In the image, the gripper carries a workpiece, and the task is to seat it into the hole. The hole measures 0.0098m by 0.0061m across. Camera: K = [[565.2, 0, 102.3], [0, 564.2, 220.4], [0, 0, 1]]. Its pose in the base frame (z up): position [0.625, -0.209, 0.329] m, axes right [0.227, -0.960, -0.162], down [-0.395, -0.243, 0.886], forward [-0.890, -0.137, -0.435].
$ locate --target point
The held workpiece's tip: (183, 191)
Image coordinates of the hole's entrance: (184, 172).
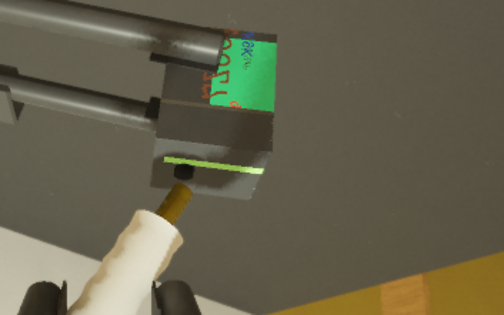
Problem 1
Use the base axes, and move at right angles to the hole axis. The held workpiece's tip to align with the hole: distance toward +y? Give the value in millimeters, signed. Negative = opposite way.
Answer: -1.9
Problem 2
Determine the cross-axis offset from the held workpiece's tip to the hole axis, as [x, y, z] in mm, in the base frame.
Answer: [-7.4, -1.9, -0.1]
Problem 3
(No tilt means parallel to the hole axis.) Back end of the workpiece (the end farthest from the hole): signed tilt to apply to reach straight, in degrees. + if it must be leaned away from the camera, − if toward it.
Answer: -4°
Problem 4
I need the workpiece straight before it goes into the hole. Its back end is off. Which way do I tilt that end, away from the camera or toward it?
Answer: Toward the camera.
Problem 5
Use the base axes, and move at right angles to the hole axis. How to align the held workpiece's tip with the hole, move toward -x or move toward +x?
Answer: -x
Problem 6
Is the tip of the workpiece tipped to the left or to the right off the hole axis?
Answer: right
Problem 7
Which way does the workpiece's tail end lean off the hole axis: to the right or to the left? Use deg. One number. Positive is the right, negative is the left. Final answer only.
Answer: -25
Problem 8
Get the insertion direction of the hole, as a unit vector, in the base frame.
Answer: [0.01, 0.00, -1.00]
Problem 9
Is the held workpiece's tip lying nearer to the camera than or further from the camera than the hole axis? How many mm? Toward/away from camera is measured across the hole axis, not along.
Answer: nearer, 7.7 mm
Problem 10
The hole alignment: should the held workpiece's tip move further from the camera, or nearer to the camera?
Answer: further
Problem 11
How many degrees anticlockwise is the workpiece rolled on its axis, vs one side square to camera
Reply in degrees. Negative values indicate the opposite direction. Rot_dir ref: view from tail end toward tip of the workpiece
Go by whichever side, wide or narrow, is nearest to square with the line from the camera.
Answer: +7
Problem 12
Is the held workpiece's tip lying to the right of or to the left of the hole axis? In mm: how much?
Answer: right, 0.4 mm
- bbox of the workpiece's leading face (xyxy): [174, 182, 192, 200]
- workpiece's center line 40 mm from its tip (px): (104, 309)
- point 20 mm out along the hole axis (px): (177, 231)
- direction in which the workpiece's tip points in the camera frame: [0.56, -0.78, 0.28]
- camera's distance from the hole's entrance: 17.3 cm
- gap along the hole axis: 11.1 mm
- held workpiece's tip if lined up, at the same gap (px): (180, 204)
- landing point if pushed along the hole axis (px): (187, 158)
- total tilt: 25 degrees
